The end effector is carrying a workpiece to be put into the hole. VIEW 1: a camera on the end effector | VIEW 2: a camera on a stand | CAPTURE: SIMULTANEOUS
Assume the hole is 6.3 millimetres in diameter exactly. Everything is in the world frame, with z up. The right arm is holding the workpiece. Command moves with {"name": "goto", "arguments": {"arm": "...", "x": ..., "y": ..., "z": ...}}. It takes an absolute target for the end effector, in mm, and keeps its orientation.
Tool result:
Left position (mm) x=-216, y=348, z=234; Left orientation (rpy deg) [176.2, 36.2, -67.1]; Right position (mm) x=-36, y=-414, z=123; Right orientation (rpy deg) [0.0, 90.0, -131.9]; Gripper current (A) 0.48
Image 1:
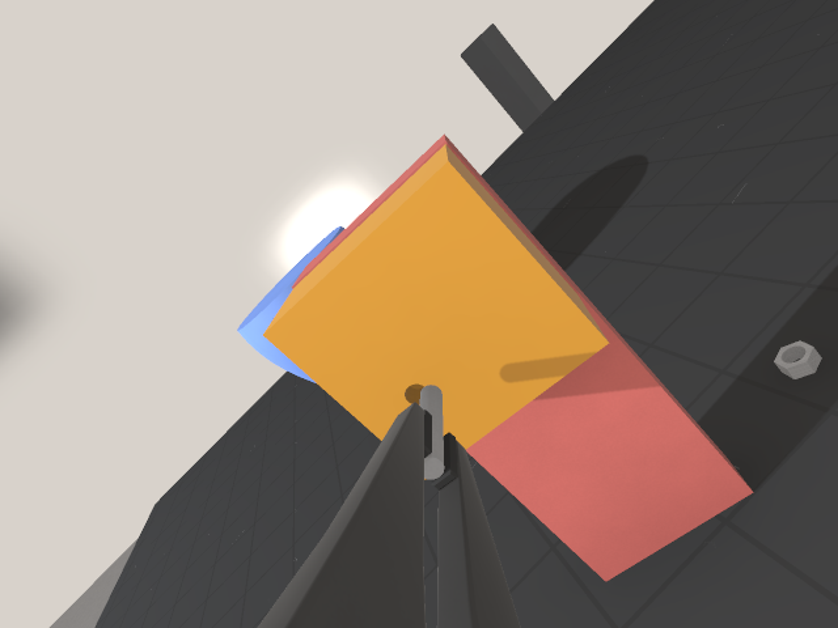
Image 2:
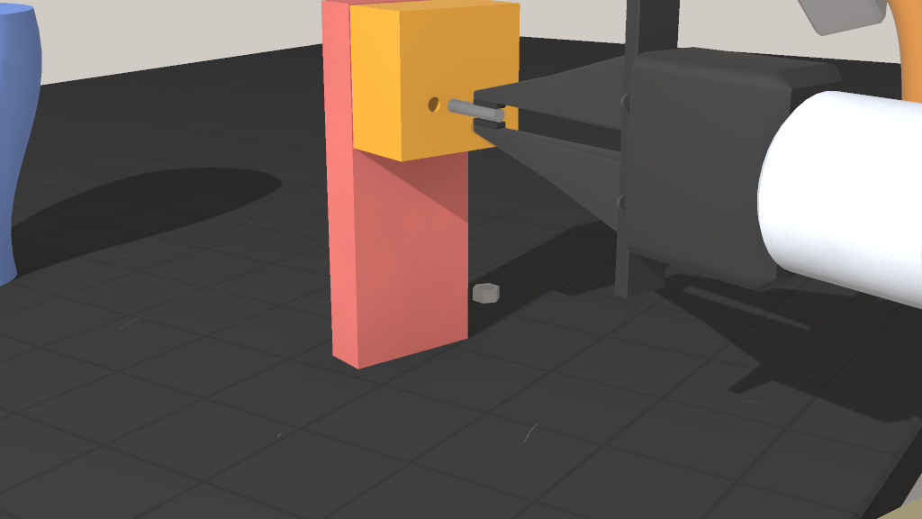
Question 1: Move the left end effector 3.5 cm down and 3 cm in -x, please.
{"name": "goto", "arguments": {"arm": "left", "x": -246, "y": 348, "z": 199}}
